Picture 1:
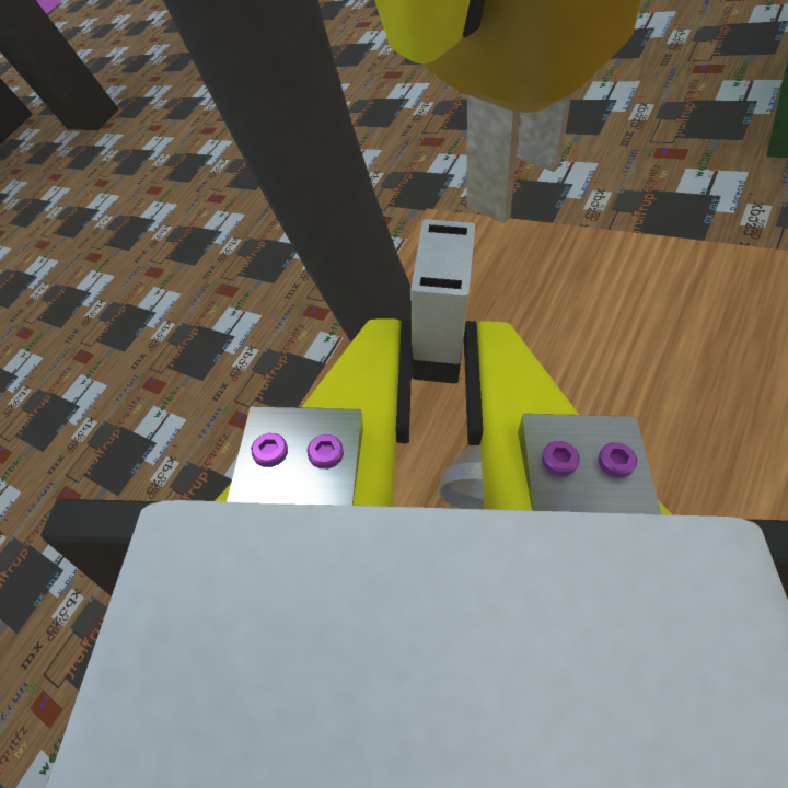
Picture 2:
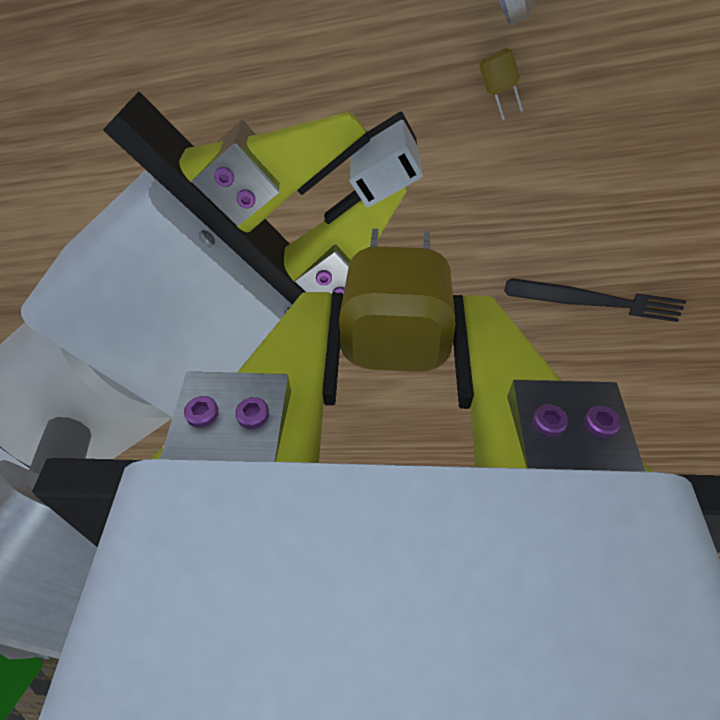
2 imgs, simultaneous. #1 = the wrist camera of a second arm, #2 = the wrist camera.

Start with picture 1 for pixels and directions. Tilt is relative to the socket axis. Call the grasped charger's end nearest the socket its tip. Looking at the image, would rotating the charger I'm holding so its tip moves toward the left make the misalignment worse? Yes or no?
No

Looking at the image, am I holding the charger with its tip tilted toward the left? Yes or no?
No

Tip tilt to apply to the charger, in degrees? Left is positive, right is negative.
+4°

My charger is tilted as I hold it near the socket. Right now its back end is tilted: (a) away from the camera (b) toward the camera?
b

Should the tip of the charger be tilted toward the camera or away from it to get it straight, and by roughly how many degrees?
Toward the camera, 2°

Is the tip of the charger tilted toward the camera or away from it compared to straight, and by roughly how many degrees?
Away from the camera, 2°

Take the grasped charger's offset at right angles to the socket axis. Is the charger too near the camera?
Yes

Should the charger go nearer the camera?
No

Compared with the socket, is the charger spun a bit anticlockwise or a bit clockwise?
clockwise

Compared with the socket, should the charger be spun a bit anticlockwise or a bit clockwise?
anticlockwise

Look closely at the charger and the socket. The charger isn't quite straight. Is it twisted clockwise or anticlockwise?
clockwise

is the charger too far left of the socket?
no

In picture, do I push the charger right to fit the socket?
No
